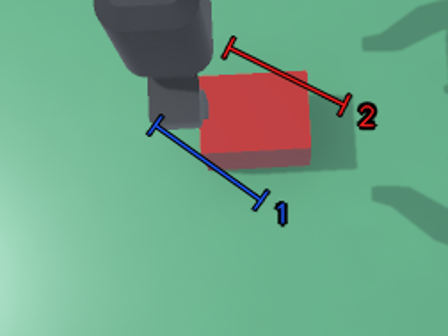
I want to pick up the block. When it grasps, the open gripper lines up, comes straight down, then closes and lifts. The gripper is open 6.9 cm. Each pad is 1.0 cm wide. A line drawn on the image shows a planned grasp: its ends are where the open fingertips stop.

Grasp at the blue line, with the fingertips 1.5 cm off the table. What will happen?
It slips out as the fingers close.
